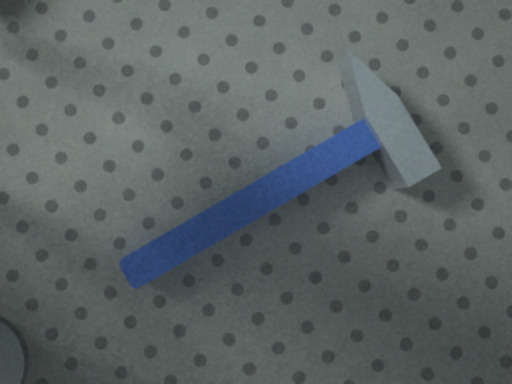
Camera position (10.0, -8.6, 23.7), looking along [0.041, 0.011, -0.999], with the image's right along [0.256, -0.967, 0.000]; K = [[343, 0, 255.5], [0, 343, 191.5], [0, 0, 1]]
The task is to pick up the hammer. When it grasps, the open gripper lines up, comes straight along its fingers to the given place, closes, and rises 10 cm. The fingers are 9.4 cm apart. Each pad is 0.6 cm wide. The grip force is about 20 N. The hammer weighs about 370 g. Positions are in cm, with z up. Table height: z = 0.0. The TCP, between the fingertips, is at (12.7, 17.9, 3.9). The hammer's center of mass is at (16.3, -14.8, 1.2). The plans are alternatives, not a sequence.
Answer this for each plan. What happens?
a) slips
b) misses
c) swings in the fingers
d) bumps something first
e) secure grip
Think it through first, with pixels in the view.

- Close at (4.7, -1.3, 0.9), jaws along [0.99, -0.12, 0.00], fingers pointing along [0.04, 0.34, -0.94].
Open fingertips: (100, 322) and (155, 189)
Their height above the table: 0.9 cm
Way in: clear.
The fingers overlap it by 1.0 cm from their tips.
They meet a corner or a slope.
That's too steep for friction to hold.
Answer: a

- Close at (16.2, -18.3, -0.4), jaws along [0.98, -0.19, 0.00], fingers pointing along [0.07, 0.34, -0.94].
Open fingertips: (383, 216) and (438, 97)
Their height above the table: -0.4 cm
Way in: a finger hits the table at (448, 97).
Answer: d
